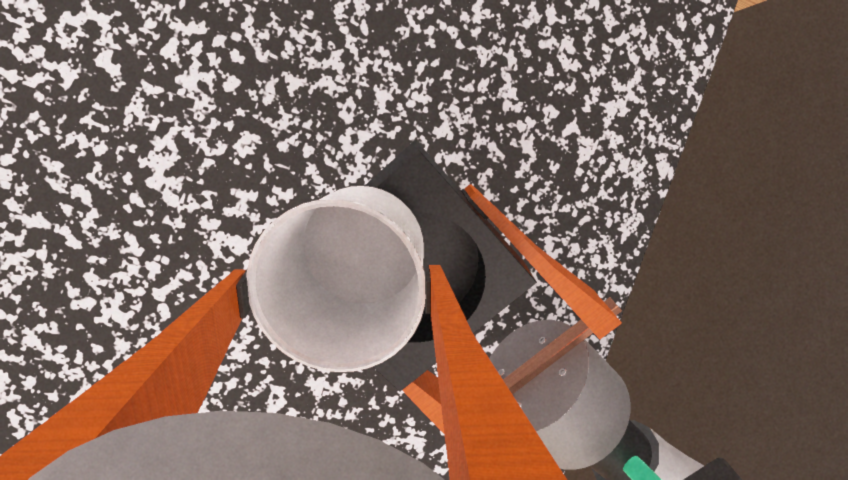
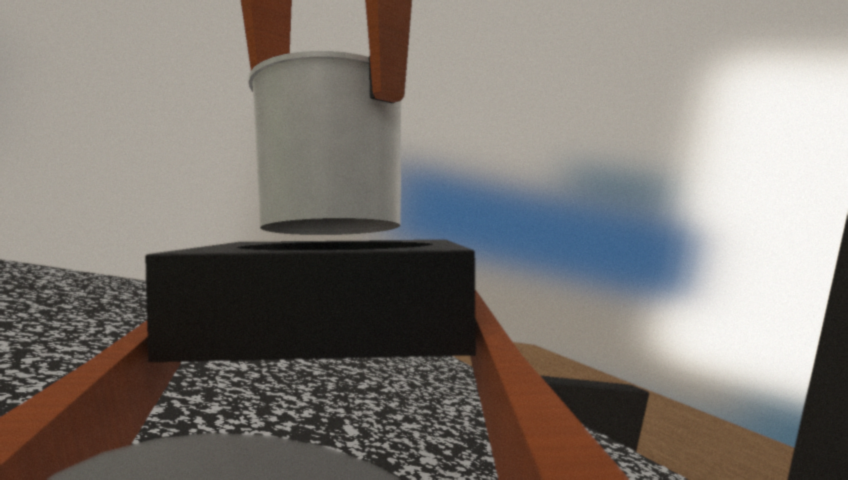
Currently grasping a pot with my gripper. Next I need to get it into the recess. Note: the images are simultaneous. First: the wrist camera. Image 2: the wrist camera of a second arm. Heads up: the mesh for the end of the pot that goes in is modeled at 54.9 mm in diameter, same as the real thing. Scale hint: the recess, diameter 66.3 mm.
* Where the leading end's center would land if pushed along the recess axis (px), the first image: [363, 242]
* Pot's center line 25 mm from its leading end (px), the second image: [330, 165]
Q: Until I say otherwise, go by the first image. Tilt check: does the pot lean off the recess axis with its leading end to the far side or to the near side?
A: Far side
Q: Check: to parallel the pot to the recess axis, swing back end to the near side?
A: No
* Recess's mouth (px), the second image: [337, 245]
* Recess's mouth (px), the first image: [415, 280]
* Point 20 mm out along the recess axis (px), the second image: [336, 186]
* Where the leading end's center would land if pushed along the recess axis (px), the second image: [331, 241]
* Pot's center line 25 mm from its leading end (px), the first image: [352, 262]
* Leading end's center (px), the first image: [362, 246]
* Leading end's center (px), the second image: [331, 227]
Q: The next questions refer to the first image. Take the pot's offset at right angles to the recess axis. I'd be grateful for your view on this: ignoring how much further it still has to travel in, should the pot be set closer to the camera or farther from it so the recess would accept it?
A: farther
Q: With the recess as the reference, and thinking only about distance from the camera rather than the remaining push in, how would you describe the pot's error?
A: Closer to the camera than the target
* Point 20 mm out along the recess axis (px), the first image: [417, 297]
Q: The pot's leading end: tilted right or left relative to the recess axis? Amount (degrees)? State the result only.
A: 6.0 degrees right
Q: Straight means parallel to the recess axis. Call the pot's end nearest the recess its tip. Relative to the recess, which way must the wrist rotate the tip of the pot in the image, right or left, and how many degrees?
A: Left, 6.0 degrees
